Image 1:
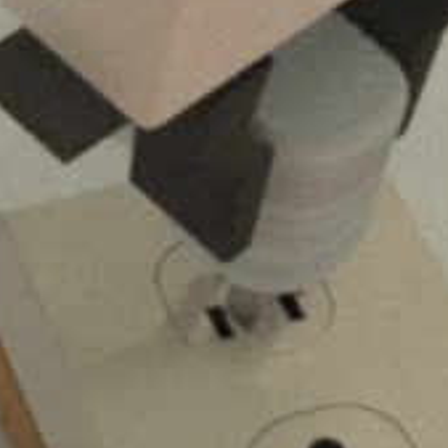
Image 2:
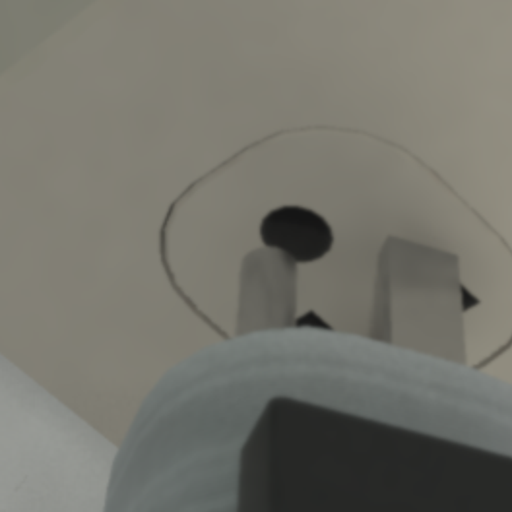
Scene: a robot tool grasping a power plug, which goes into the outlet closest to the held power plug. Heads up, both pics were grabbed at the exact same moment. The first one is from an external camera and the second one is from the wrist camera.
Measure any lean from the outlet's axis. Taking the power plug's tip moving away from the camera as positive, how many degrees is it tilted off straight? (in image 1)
5.5°
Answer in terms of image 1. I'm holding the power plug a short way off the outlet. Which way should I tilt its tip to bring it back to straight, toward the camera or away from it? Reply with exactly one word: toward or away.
toward
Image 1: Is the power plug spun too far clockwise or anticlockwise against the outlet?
anticlockwise
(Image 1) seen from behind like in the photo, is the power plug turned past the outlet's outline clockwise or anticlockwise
anticlockwise
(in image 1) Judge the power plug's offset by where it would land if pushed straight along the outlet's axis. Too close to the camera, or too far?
Too far.
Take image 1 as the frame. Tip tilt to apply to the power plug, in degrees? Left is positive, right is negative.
-6.8°
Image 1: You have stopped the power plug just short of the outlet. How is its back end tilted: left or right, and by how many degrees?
Right, 6.8°
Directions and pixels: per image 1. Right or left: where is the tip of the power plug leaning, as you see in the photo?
left
